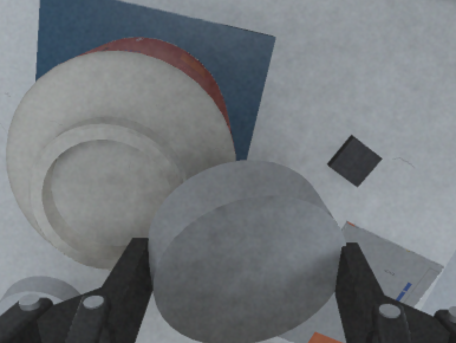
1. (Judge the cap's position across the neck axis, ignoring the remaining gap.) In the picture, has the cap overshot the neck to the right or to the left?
It has overshot to the right.
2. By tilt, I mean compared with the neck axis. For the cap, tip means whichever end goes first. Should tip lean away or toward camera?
away
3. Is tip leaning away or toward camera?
toward
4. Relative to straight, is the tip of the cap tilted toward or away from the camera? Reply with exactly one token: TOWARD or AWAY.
TOWARD
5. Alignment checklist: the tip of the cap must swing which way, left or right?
right
